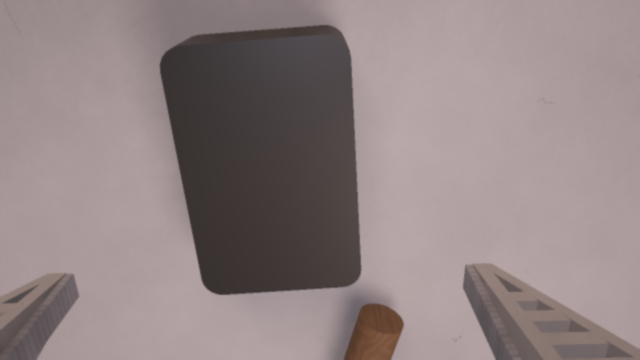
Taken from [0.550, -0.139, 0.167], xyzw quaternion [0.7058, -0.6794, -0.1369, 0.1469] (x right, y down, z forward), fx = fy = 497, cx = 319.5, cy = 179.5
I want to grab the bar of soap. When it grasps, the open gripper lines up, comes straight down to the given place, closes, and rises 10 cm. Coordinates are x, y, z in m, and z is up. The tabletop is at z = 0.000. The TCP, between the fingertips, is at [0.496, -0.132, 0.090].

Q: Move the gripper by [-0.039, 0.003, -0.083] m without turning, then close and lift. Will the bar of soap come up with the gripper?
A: Yes.

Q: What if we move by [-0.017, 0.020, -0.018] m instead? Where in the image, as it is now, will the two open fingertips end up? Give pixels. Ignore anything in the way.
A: [36, 298] and [347, 291]

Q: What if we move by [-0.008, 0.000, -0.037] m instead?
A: [143, 226] and [420, 220]

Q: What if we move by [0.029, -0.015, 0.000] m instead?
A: [144, 138] and [583, 128]
